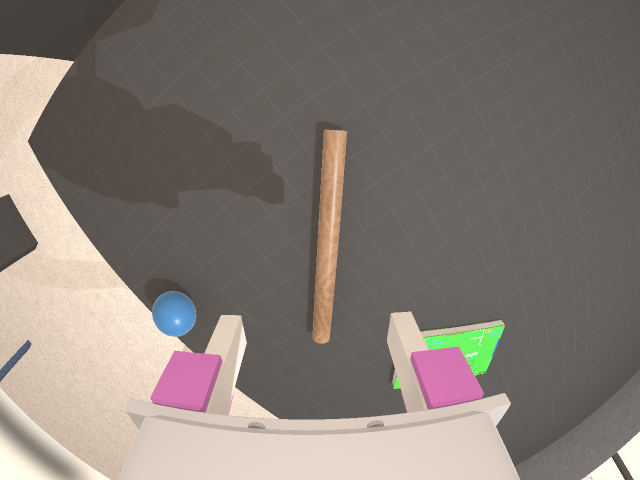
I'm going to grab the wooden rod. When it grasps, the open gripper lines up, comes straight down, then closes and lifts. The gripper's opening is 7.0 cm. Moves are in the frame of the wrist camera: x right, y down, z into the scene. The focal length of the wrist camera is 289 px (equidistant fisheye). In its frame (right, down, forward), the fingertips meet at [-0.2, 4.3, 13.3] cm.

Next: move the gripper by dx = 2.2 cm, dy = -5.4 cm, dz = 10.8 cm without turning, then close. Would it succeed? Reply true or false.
true
